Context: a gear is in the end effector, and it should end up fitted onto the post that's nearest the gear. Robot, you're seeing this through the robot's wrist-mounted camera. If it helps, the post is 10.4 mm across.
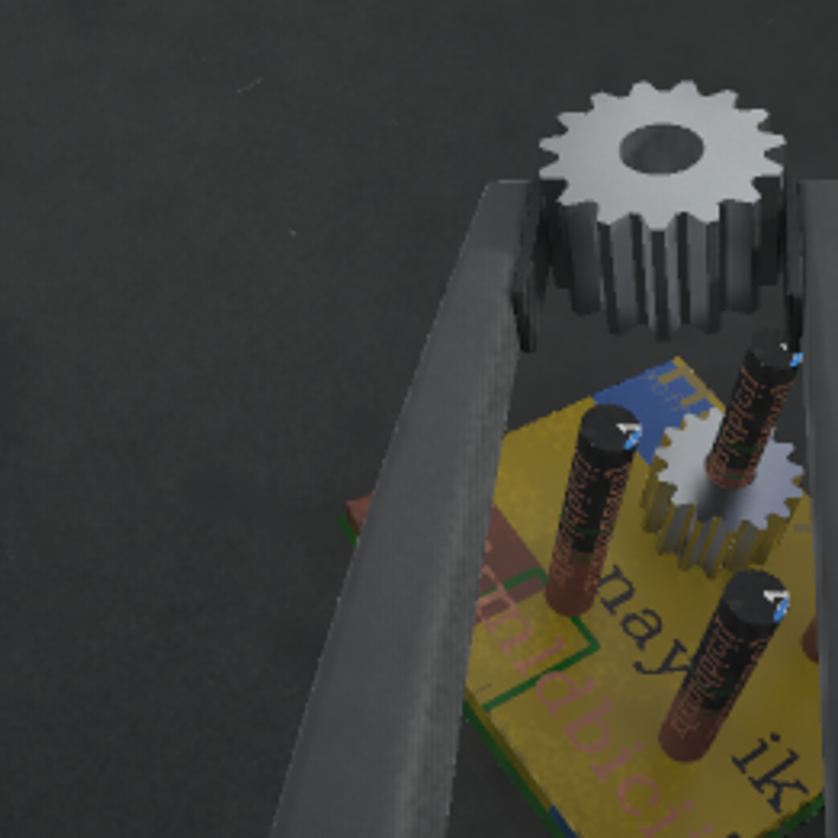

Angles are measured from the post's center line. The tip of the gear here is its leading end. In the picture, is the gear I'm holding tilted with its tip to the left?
No
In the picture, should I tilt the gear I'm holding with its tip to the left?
Yes
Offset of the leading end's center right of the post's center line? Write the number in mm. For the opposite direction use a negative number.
1.9
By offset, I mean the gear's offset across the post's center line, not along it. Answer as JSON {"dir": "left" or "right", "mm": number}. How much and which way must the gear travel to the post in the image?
{"dir": "left", "mm": 1.9}
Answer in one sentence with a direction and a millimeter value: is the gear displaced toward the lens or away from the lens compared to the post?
It is displaced 2.8 mm toward the lens.
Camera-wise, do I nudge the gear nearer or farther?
farther
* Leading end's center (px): [666, 258]
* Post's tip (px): [610, 427]
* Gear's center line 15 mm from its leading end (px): [662, 175]
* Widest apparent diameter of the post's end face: 61 px
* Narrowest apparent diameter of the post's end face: 46 px
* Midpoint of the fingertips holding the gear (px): [666, 203]
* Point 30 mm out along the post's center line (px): [641, 305]
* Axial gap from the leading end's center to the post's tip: 43.1 mm
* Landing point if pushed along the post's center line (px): [618, 442]
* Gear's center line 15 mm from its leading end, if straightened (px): [688, 177]
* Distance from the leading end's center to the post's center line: 3.3 mm
